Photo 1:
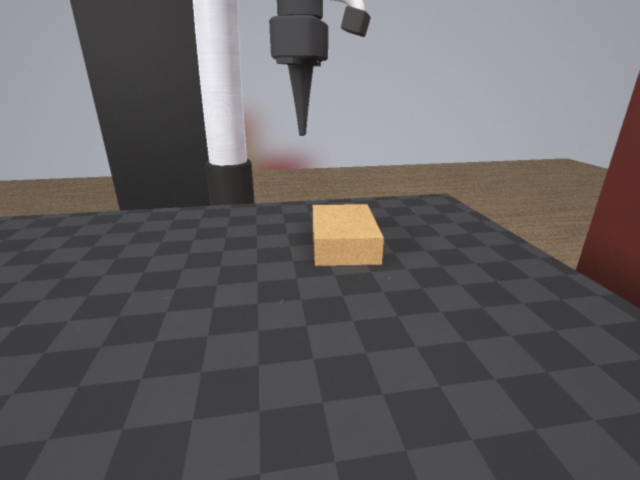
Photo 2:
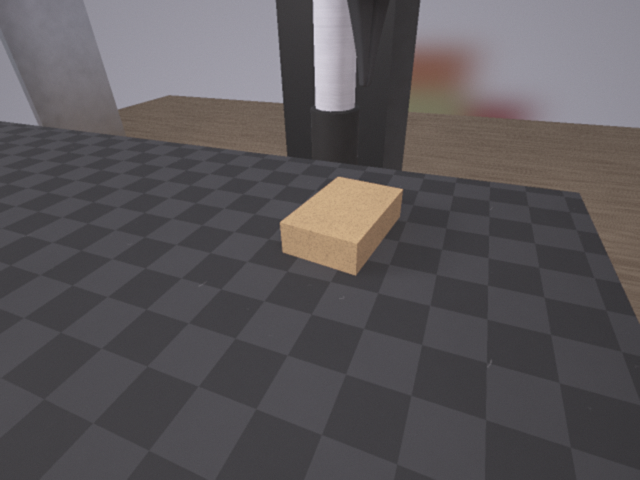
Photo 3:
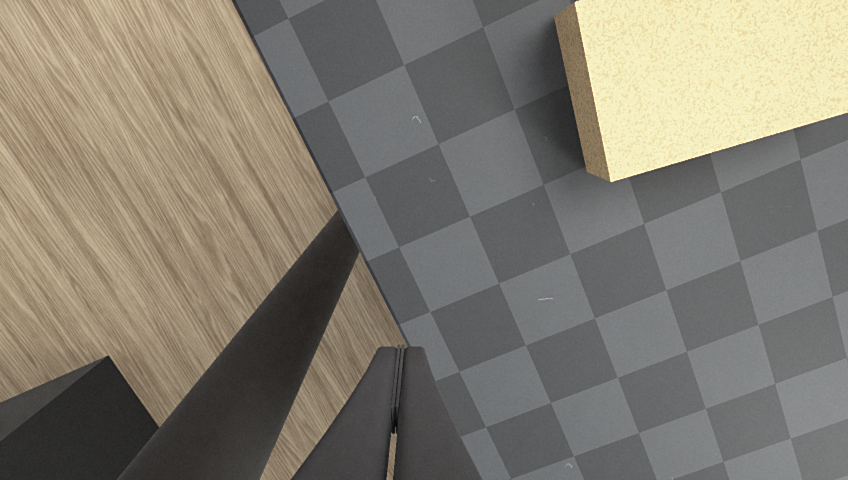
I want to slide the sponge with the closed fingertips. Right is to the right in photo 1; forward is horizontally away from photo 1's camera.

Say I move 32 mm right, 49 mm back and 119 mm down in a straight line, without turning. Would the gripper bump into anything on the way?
Yes.
